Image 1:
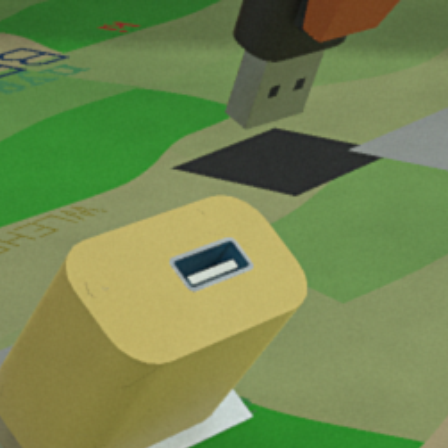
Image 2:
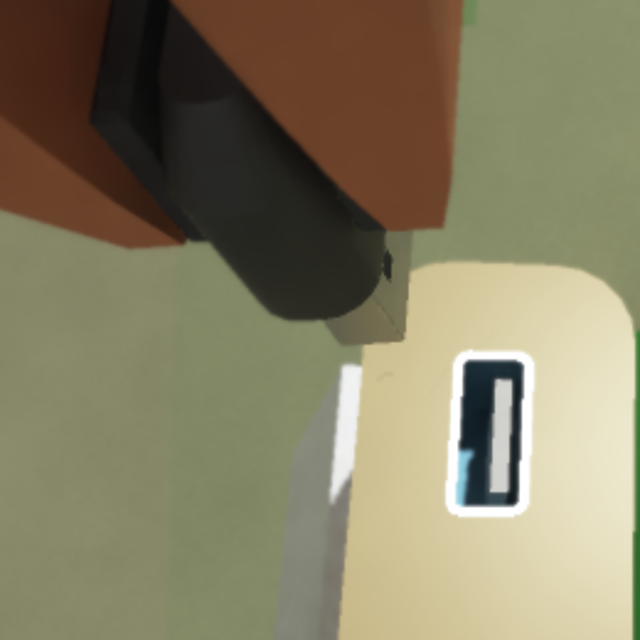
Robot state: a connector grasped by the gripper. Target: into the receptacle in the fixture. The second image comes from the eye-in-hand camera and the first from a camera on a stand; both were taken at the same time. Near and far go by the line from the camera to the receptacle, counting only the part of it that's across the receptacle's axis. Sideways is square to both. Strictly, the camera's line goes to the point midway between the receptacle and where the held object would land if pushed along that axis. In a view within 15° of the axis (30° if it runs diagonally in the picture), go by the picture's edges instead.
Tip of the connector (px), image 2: [379, 266]

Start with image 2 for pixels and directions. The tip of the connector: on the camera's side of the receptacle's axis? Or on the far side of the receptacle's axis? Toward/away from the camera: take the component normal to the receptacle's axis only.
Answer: Far side

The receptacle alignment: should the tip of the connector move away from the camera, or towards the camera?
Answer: Towards
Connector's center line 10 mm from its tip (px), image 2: [338, 204]

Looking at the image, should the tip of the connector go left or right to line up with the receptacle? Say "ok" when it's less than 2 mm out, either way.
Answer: Right

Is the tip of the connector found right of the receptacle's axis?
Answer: No
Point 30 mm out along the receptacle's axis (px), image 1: [306, 131]
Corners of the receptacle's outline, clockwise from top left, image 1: [172, 262], [231, 240], [250, 265], [191, 288]

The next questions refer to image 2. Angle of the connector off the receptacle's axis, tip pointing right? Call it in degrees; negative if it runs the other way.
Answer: 15

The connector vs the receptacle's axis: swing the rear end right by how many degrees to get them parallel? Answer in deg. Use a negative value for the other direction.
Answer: 15

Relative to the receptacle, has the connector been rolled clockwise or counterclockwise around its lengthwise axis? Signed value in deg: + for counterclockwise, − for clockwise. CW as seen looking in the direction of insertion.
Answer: 0
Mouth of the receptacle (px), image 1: [211, 264]
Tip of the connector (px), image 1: [263, 113]
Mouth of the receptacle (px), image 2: [490, 432]
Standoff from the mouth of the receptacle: 21.8 mm
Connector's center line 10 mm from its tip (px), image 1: [284, 51]
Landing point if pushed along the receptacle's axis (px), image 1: [198, 209]
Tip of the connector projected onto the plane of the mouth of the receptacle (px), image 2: [378, 375]
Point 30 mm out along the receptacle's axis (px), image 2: [515, 285]
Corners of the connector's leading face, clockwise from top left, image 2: [354, 193], [417, 189], [405, 343], [339, 347]
